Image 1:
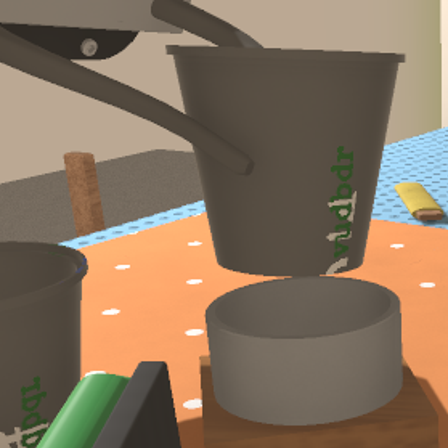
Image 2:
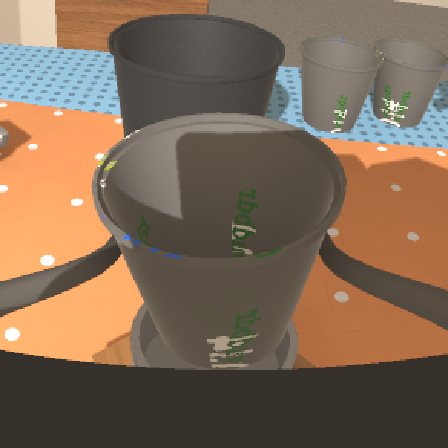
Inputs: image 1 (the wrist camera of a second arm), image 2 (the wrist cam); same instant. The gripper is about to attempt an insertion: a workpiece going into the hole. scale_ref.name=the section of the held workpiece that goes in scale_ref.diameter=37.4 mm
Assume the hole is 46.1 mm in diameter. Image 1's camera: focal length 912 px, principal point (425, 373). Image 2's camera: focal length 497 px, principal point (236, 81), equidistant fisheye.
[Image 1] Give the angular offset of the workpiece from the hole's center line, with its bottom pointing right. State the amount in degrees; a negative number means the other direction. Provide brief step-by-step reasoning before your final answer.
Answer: Bottom at (290, 260)
50 mm back along its center line: (288, 56)
If it were straight, that would be at (275, 56)
The difference has a component of 12.6 px right
At about 4.22 px/mm, that's 12.6 / 4.22 = 3.0 mm
Its top leans asin(3.0 / 50) = 3° that way, so its bottom points left
Answer: -3

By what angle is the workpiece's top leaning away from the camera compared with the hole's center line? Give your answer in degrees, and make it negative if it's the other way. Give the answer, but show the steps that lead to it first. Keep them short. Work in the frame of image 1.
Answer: If it were straight, the workpiece would be seen about 74° from end-on
It's seen about 78° from end-on
Its top leans 78 - 74 = 4° farther from the camera, so its bottom points closer to the camera
Answer: +4
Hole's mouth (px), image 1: (303, 304)
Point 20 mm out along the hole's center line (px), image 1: (298, 230)
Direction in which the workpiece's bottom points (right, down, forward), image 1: [-0.03, 0.95, 0.32]
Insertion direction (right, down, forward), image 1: [0.02, 0.92, 0.40]
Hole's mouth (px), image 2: (215, 334)
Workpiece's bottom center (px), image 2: (222, 316)
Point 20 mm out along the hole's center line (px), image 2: (219, 293)
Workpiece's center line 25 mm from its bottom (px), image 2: (220, 256)
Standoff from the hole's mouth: 12.1 mm
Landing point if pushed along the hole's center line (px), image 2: (219, 339)
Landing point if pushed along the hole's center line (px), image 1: (294, 305)

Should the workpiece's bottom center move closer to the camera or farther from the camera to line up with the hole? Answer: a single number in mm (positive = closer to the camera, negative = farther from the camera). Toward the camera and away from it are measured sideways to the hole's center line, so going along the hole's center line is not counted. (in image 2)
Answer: -2.0

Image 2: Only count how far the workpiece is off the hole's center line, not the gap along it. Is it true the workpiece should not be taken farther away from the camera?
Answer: No
